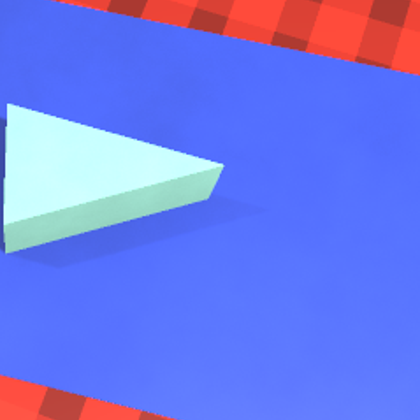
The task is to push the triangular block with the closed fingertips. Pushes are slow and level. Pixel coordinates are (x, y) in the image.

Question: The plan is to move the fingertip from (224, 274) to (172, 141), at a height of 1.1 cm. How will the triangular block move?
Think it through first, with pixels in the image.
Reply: In the image, it goes mostly up.
The center of mass is at (76, 180). Projected to the push's height, it's at (75, 185).
The push's line passes right of the center of mass.
Pushing up, right of the center of mass, turns it counterclockwise.
Answer: It slides, and turns counterclockwise by about 35° (seen from above).
